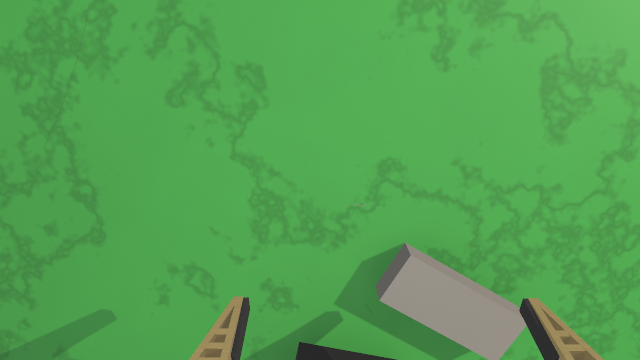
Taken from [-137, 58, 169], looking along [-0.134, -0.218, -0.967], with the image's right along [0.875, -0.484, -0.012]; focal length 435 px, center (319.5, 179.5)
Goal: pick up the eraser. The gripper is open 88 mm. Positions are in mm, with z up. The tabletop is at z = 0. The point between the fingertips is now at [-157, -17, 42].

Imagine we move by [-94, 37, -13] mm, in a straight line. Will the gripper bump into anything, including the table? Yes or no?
No

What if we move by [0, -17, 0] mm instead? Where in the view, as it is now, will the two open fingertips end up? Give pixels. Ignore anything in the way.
[276, 341] and [540, 343]

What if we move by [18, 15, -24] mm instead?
[280, 213] and [521, 214]

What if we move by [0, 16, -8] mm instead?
[229, 253] and [492, 254]

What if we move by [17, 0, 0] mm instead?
[294, 280] and [570, 281]

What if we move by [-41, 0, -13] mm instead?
[161, 330] and [400, 332]
